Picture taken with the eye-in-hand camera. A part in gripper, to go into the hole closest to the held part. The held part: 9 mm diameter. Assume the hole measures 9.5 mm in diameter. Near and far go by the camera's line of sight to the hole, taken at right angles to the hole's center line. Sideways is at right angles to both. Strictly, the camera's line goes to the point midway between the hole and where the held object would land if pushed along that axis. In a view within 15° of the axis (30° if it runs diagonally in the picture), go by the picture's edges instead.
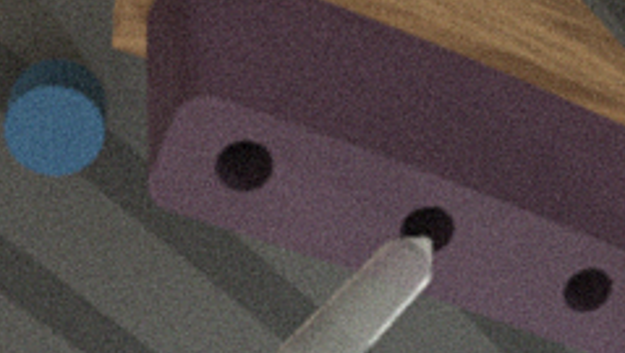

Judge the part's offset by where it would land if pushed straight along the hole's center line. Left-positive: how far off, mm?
1 mm

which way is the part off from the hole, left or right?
left

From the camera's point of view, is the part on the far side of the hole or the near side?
The near side

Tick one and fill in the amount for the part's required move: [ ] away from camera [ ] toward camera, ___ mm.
Away from camera, 3 mm

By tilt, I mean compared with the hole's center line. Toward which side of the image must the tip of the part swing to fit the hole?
Left

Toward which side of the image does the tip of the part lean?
Right

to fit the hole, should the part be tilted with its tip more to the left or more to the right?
left
